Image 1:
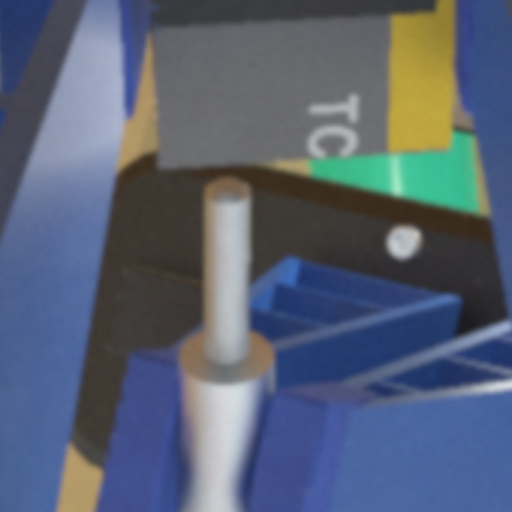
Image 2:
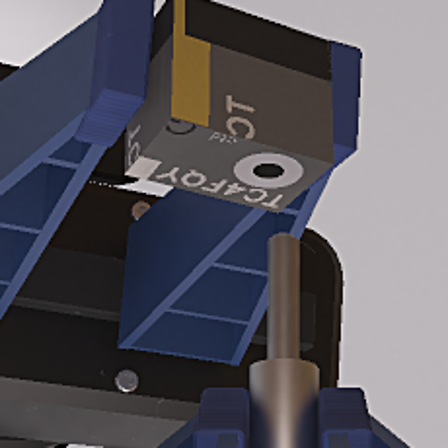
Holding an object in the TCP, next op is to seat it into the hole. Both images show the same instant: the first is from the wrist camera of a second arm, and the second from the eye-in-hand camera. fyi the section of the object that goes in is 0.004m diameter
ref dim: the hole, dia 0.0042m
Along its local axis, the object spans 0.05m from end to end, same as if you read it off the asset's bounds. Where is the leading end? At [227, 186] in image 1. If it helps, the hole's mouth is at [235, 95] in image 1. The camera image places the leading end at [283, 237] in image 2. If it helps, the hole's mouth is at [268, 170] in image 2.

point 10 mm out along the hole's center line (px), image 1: [237, 194]
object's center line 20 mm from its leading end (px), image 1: [226, 373]
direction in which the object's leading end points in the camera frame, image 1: [0.03, -0.93, -0.37]
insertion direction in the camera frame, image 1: [0.01, -0.90, -0.43]
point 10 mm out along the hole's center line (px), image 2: [268, 237]
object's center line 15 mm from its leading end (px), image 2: [283, 346]
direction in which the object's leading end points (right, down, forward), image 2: [-0.02, -0.96, 0.28]
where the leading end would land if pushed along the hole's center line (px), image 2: [282, 162]
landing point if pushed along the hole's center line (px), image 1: [225, 78]
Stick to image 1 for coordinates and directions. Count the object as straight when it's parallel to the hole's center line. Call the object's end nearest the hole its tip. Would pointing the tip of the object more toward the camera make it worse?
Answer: No
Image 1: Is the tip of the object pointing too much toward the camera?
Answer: No
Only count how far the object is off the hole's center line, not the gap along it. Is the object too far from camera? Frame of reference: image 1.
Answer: Yes
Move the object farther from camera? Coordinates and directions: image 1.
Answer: No
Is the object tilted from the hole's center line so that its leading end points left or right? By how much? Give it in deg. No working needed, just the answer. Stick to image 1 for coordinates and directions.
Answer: 1 degree right
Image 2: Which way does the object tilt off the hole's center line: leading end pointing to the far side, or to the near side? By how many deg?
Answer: 4 degrees to the near side
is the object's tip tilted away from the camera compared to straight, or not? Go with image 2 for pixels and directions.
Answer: no
